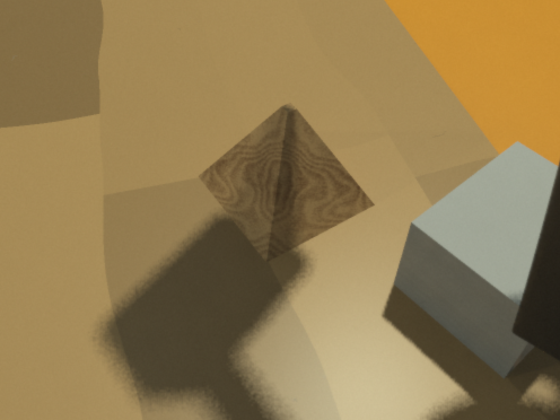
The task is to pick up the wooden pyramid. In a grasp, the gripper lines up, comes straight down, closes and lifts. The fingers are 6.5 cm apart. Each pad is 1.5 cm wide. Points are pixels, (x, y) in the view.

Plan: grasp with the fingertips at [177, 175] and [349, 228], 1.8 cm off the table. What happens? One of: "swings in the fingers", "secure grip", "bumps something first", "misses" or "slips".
slips
